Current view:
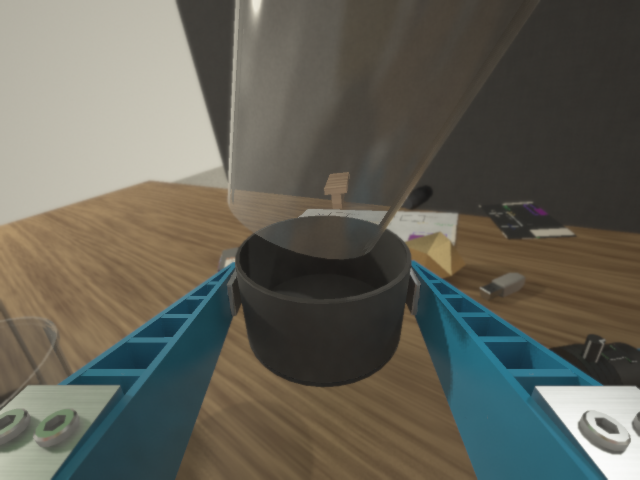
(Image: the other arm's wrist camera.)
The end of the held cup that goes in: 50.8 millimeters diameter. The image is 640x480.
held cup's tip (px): (304, 213)
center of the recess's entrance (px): (322, 247)
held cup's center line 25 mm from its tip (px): (329, 140)
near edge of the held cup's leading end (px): (301, 253)
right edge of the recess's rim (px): (403, 245)
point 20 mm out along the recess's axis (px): (321, 197)
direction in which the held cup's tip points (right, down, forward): [-0.31, 0.83, 0.47]
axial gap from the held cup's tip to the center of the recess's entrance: 16 mm
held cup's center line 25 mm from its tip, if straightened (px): (301, 135)
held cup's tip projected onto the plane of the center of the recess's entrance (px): (306, 255)
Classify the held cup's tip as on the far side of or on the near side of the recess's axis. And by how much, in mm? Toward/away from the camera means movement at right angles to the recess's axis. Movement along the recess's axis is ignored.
6 mm to the near side
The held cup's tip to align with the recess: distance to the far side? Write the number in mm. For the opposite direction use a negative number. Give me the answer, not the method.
6
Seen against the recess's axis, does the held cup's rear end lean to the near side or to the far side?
near side
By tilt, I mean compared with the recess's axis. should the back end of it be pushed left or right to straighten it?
left
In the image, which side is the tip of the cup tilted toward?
Left
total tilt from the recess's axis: 19 degrees
